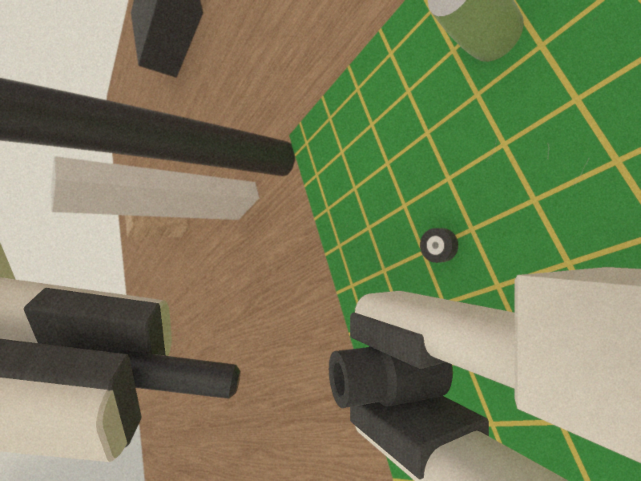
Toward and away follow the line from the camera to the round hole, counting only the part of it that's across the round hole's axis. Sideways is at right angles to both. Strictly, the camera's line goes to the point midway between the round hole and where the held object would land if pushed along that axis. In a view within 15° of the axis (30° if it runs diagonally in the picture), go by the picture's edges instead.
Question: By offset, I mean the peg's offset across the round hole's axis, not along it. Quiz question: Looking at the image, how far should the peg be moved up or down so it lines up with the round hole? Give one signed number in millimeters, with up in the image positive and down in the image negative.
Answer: -2.7 mm

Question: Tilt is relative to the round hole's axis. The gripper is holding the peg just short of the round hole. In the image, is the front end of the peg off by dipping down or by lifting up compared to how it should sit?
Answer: down

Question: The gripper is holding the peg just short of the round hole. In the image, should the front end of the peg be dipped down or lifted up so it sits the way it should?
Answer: up

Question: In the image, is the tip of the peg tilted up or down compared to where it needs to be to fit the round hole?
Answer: down

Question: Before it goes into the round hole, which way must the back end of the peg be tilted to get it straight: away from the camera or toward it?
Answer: The back end must be tilted 9° toward the camera.
